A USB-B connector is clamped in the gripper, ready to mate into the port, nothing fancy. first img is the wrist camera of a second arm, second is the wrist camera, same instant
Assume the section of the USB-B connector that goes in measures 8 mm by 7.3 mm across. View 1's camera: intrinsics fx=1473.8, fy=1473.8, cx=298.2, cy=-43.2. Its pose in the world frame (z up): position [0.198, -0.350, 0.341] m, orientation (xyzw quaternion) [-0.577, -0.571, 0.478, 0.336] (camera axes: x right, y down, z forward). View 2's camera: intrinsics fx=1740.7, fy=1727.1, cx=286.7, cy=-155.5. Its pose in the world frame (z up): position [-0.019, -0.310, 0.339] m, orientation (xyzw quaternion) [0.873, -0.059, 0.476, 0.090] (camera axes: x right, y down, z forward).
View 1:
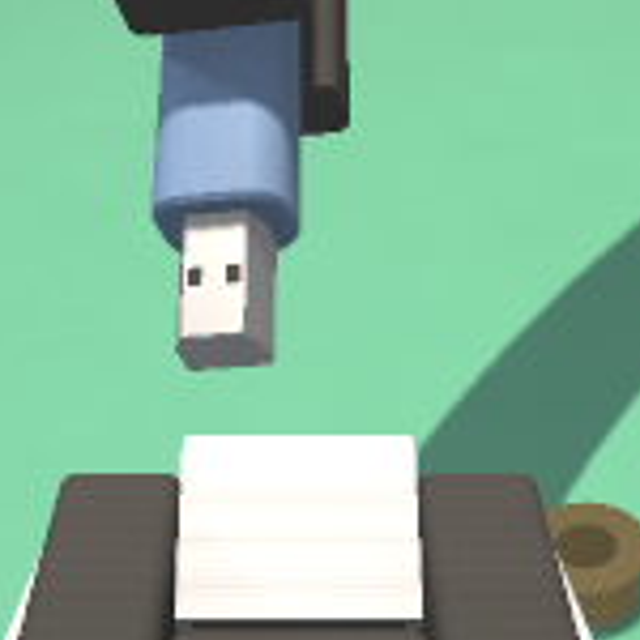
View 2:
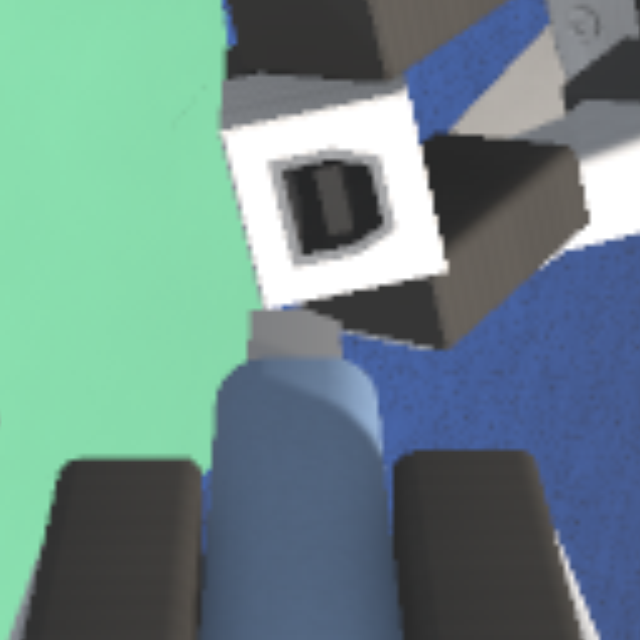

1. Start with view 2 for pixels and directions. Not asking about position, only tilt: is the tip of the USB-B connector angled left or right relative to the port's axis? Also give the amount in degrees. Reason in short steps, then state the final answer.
Tip at (295, 351)
30 mm back along its center line: (299, 582)
If it were straight, that would be at (300, 581)
The difference has a component of 1.0 px left
At about 15.44 px/mm, that's 1.0 / 15.44 = 0.1 mm
Its tail end leans asin(0.1 / 30) = 0° that way
Answer: 0 degrees
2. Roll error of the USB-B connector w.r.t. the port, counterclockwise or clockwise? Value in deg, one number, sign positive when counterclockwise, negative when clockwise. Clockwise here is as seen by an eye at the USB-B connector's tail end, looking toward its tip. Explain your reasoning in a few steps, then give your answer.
Across its tip, its midline runs from (250, 352) to (339, 350)
Matched to the port, that would run from (251, 360) to (338, 342)
So it's rolled about 11° clockwise
Answer: -11
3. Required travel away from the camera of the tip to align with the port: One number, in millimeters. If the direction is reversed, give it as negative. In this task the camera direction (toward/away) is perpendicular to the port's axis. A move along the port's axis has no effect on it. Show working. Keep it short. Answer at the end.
View 2: tip at (295, 351), port at (334, 204)
View 1: tip at (221, 353), port at (298, 471)
Let g be the gap along the axis, d the offset away from view 2's camera, and s the offset to the right in view 2
s ≈ -3.9 mm
In view 2 it looks 11.6 mm out along the axis: 0.41 g + 0.91 d + 0.03 s = 11.6
In view 1 it looks 9.7 mm out along the axis: 0.95 g - 0.05 d + 0.31 s = 9.7
Solving: g = 11.9 mm, d = 7.5 mm
Answer: -7.5
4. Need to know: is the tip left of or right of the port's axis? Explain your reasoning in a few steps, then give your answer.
Tip at (295, 351), port at (334, 204)
Gap along the axis ≈ 11.9 mm
Pushed straight in, it lands at (293, 284)
Its miss has a component of 44.7 px left
Scale that way ≈ 11.39 px/mm
Offset = 44.7 / 11.39 = 3.9 mm
Answer: left
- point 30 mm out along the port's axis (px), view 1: (298, 144)
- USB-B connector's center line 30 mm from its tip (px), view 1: (231, 66)
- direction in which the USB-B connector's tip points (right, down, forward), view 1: [0.00, 0.79, -0.61]
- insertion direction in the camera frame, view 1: [0.00, 0.79, -0.61]
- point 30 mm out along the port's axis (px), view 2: (348, 380)
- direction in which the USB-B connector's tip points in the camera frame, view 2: [-0.01, -0.21, 0.98]
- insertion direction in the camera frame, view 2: [-0.01, -0.21, 0.98]
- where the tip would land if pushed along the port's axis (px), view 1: (217, 491)
